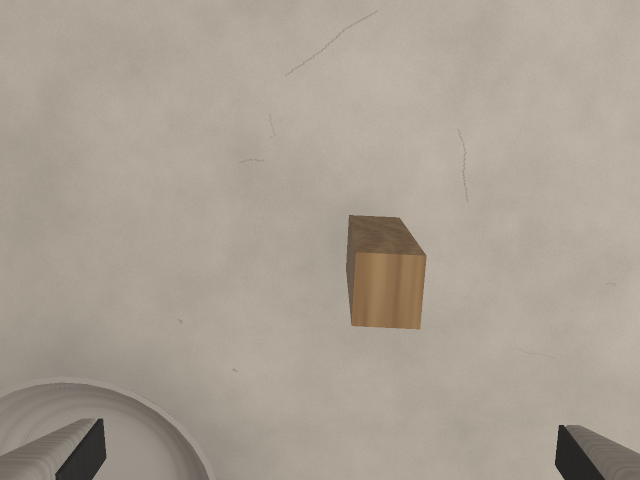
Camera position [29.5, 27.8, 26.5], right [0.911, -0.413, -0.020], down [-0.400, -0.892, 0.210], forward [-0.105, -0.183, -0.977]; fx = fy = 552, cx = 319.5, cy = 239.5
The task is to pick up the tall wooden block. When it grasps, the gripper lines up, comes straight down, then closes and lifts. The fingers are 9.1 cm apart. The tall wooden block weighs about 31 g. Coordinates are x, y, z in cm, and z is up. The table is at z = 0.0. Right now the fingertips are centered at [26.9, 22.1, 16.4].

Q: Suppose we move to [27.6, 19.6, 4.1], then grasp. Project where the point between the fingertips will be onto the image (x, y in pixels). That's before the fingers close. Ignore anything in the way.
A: [369, 320]

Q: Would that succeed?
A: No.
